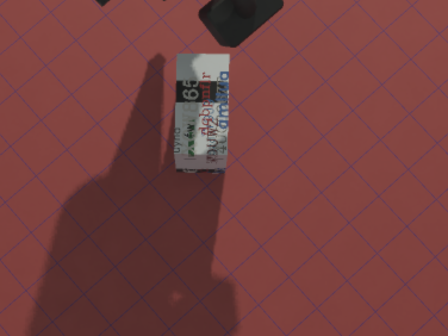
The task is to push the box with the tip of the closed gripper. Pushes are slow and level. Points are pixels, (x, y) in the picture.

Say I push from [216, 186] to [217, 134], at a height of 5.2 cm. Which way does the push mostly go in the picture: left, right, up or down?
up

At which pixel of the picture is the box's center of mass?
[201, 115]

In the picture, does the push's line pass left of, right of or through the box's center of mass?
Right of it

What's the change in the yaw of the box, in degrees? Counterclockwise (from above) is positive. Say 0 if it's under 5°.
18
